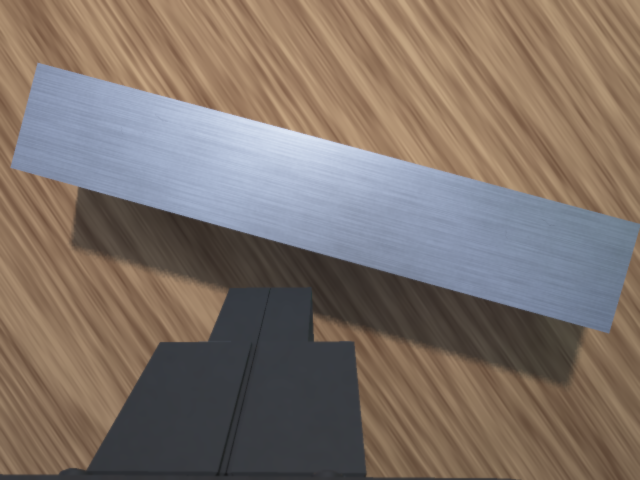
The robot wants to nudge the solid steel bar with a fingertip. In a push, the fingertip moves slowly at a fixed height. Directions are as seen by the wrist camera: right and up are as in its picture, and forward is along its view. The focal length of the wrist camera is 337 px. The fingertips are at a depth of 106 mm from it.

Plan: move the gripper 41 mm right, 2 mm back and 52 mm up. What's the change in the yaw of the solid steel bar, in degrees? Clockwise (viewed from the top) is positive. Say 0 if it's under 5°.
-17
